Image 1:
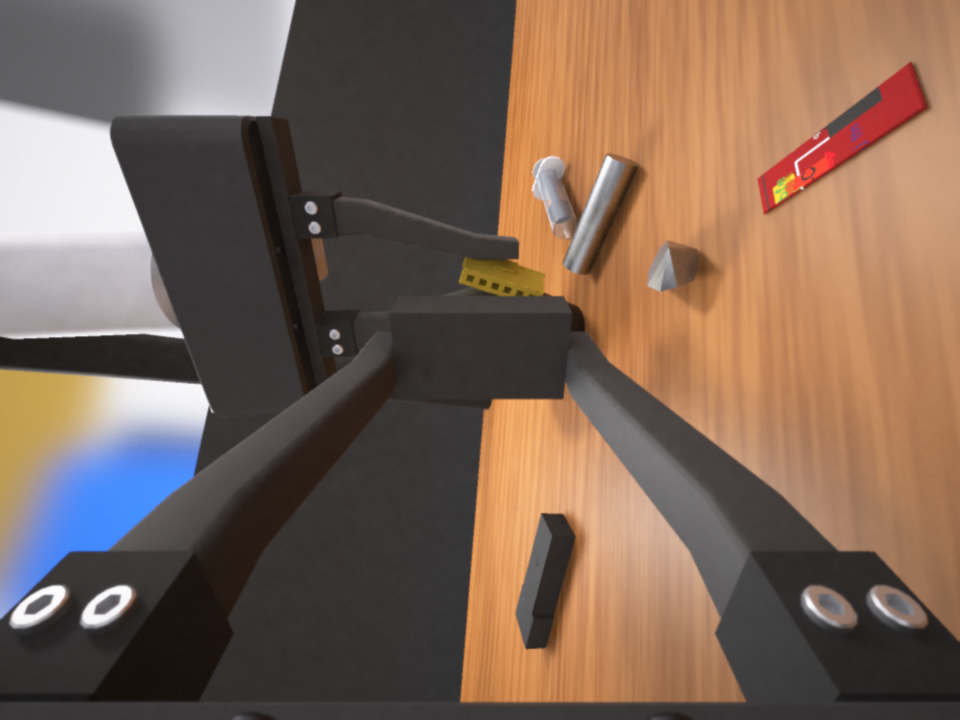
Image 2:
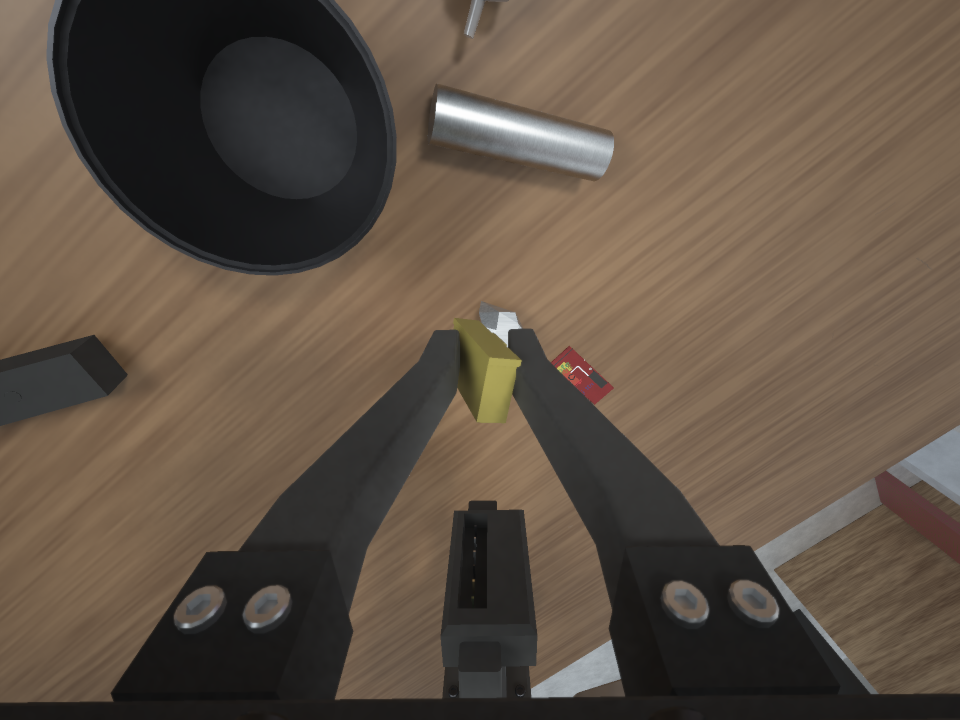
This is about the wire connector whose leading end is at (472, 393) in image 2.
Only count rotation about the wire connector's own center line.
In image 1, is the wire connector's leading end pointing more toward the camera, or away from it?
Toward
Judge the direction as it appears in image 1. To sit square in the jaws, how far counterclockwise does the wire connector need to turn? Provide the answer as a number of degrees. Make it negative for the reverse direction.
17.8
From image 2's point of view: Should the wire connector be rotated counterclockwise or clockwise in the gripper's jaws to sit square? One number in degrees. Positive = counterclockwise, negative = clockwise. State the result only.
-17.8
